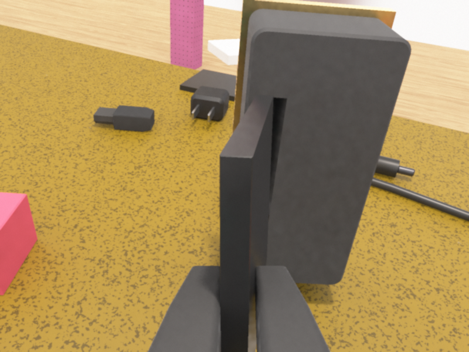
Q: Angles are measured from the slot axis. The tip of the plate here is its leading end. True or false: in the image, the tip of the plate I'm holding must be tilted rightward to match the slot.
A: False

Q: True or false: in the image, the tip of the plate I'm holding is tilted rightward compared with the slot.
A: True

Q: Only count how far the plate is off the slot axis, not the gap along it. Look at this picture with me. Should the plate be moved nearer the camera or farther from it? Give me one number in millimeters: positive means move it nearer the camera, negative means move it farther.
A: -6 mm

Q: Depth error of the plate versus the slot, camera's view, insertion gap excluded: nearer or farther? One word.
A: nearer

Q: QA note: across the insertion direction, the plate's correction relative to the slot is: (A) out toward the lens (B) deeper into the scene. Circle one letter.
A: B

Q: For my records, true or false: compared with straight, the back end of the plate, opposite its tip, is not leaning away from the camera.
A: True

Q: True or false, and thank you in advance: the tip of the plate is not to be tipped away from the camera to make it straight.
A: True

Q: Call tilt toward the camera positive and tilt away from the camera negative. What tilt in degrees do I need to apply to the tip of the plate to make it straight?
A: +15°

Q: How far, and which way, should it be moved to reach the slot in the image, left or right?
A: 3 mm right

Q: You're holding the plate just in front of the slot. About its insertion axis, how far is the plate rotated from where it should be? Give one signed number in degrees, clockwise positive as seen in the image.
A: -5°

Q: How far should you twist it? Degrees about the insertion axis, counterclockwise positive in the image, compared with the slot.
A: -5

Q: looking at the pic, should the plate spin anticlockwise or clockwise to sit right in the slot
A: clockwise
